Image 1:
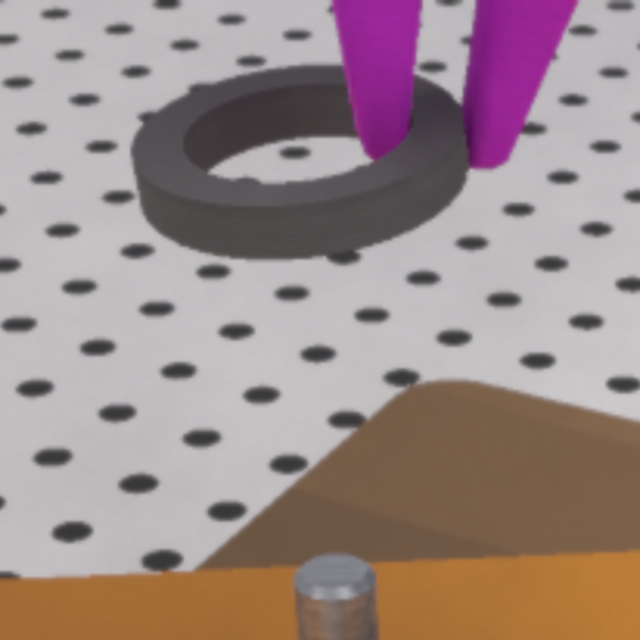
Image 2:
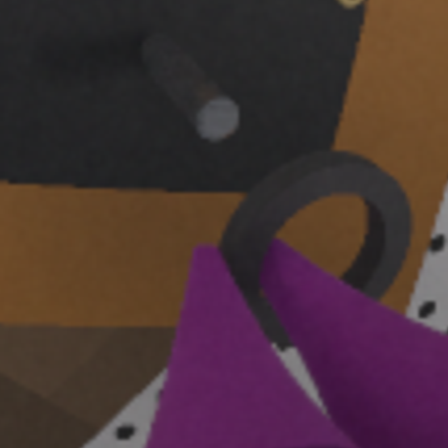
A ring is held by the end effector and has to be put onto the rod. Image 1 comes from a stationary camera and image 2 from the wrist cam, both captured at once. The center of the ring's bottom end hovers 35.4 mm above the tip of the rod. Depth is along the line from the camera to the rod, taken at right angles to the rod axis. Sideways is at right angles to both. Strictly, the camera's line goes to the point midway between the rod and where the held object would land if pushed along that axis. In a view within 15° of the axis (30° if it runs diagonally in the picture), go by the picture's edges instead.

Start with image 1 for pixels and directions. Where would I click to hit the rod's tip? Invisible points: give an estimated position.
[334, 570]

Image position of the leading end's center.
[305, 186]

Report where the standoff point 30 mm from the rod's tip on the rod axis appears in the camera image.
[315, 261]

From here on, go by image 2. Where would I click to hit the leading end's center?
[307, 241]

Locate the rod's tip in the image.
[219, 121]

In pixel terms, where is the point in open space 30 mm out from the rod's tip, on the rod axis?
[294, 203]

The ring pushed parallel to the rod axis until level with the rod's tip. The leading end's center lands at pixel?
[218, 138]

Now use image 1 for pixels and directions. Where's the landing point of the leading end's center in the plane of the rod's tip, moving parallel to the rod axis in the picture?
[328, 552]

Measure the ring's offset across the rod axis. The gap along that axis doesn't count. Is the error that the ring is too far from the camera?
Yes

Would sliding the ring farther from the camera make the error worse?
Yes

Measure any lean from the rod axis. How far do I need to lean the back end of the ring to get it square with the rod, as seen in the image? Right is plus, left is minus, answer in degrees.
5°

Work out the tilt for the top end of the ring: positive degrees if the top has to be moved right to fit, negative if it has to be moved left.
+5°
